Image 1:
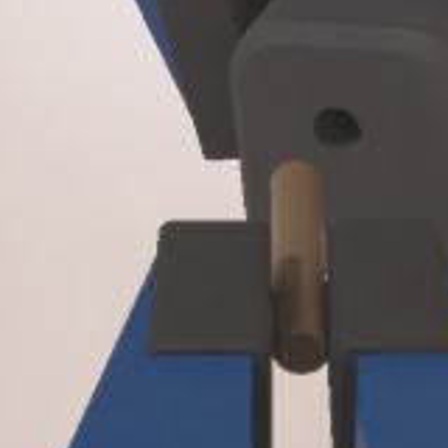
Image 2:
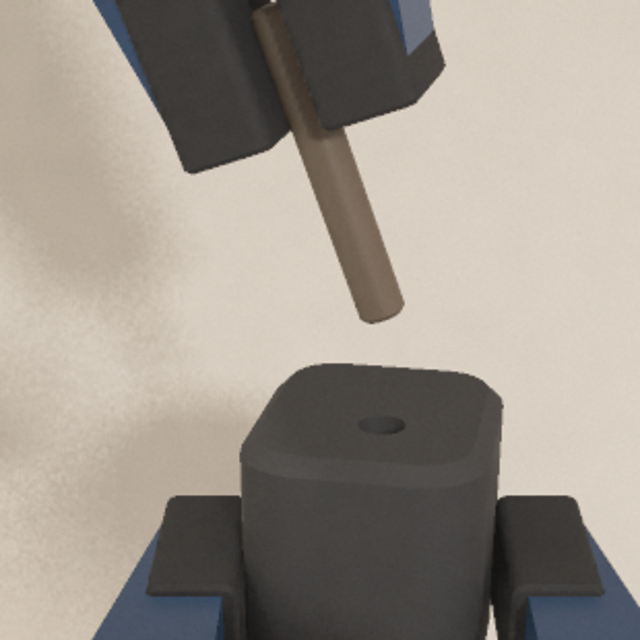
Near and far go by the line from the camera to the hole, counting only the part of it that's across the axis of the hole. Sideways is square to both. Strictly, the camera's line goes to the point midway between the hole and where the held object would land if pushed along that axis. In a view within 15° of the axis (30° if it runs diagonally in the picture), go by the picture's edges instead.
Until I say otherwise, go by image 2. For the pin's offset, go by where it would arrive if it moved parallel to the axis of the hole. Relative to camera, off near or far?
Near

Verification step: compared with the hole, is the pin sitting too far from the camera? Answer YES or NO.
NO

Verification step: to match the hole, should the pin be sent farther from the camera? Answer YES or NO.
YES

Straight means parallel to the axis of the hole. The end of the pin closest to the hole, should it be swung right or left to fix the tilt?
It should be swung left.

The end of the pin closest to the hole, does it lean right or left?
It leans right.
